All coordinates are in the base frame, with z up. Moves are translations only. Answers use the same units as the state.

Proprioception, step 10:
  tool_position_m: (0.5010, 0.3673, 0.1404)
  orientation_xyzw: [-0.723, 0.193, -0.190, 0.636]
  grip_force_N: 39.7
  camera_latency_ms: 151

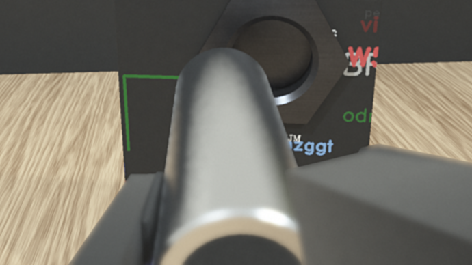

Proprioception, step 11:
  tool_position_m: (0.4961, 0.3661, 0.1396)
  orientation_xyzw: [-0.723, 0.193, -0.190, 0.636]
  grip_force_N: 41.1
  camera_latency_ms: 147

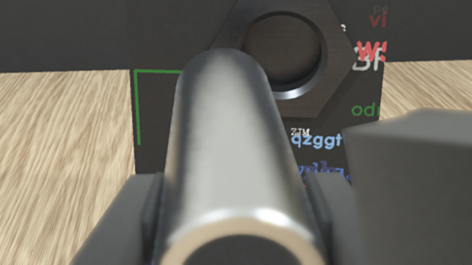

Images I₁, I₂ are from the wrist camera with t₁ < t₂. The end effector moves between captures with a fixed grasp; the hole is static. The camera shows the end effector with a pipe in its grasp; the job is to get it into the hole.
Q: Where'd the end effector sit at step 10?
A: (0.5010, 0.3673, 0.1404)

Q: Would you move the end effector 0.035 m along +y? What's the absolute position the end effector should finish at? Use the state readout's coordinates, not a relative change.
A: (0.4961, 0.4011, 0.1396)
